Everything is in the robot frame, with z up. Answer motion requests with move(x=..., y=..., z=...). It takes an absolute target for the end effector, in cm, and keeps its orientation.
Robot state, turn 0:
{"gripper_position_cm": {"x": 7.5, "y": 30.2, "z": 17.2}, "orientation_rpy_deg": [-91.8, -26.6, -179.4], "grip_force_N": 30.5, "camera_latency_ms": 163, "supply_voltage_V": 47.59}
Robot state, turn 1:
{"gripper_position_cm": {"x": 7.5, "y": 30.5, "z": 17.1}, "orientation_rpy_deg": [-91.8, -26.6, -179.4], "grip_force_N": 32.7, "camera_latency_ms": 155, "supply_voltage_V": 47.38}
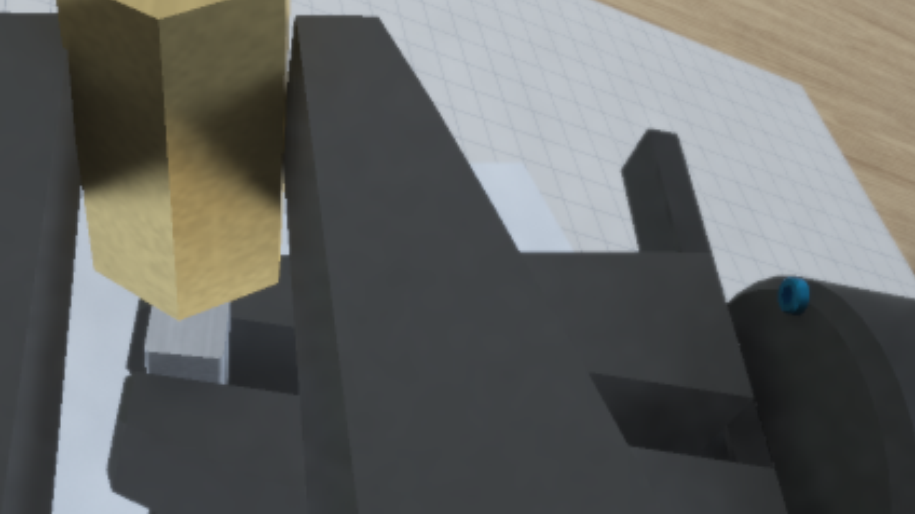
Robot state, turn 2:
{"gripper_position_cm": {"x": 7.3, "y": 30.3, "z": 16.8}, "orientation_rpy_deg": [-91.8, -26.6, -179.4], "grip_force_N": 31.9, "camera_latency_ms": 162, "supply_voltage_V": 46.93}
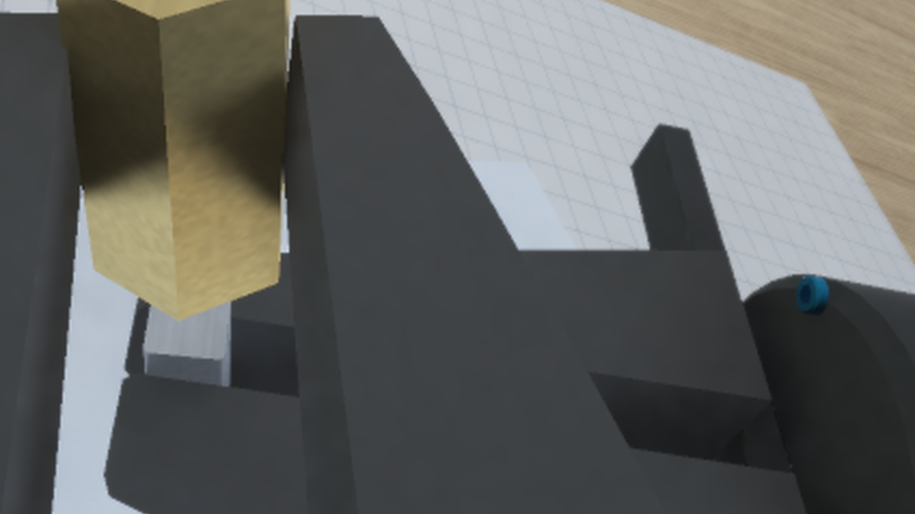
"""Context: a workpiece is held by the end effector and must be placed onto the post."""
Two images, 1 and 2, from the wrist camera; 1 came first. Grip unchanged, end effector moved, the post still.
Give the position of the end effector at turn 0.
{"x": 7.5, "y": 30.2, "z": 17.2}
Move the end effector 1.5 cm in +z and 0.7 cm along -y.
move(x=7.3, y=29.6, z=18.3)
